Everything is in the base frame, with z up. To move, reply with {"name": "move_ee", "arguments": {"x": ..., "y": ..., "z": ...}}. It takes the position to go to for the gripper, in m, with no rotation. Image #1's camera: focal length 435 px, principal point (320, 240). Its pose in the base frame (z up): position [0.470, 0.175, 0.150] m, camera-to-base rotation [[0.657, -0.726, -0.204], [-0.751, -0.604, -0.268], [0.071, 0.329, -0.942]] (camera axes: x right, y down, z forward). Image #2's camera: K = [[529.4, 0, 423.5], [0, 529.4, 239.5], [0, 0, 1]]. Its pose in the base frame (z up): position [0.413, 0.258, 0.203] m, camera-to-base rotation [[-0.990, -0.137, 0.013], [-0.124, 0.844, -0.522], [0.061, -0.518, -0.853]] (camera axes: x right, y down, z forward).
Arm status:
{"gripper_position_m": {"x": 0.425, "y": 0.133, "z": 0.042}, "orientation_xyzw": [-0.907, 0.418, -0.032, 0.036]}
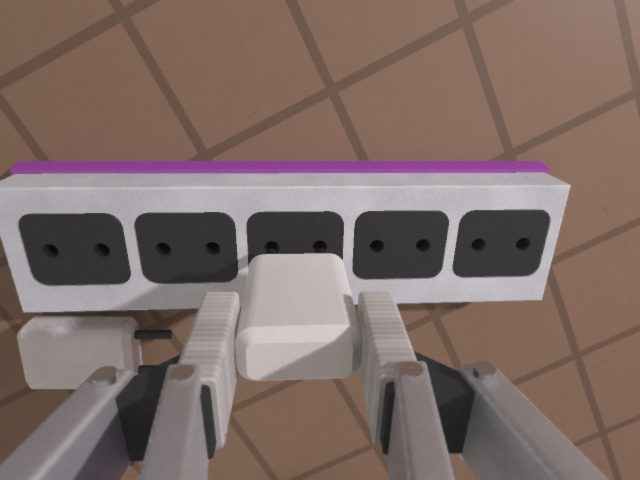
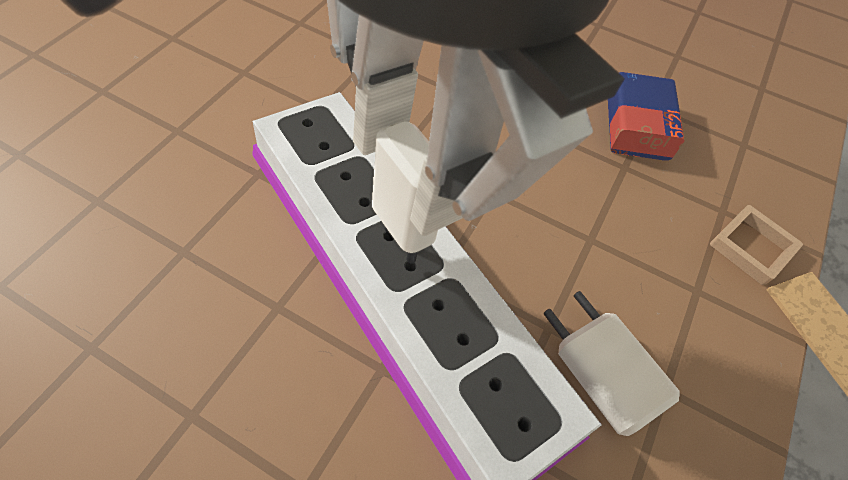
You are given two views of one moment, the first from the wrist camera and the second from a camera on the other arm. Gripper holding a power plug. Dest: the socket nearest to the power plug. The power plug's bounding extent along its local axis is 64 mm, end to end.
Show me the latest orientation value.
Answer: [-0.907, 0.418, -0.032, 0.036]
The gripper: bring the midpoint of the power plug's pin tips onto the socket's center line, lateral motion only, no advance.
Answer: {"name": "move_ee", "arguments": {"x": 0.425, "y": 0.133, "z": 0.042}}
